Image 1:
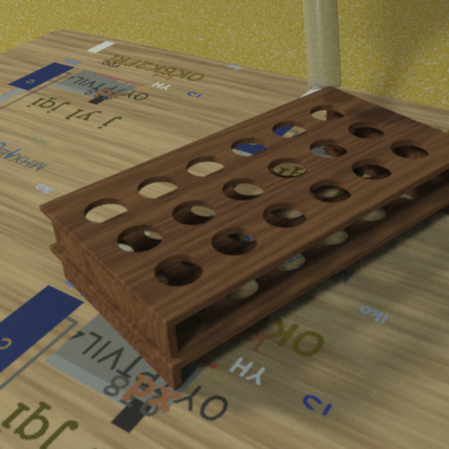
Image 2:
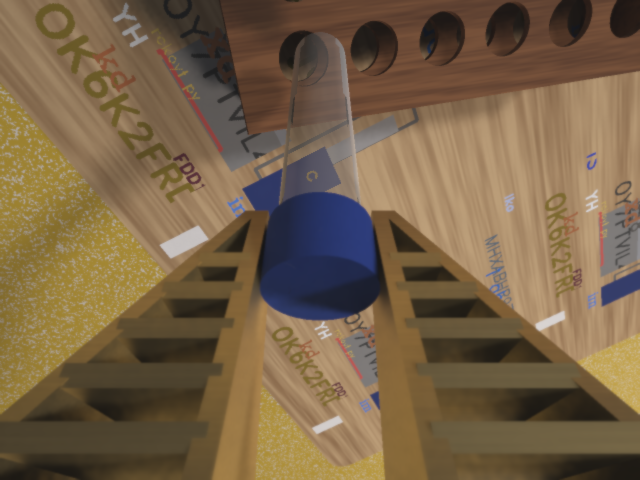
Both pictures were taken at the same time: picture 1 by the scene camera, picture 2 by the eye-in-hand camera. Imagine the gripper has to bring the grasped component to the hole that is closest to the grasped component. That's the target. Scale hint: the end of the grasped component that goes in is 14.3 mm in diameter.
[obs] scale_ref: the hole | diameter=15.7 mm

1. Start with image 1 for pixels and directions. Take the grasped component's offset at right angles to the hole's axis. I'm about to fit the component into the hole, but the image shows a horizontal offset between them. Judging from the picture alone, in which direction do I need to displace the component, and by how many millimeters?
Right, 1.7 mm.

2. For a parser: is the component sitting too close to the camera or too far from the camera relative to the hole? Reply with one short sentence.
It is too close to the camera.

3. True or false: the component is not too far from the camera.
True

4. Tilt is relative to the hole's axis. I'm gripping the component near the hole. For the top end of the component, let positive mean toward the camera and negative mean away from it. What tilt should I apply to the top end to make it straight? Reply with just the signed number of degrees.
23

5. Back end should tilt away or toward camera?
toward

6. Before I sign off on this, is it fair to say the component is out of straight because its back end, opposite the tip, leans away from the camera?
Yes

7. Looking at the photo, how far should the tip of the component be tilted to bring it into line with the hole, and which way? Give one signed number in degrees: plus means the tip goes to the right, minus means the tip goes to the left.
-6°
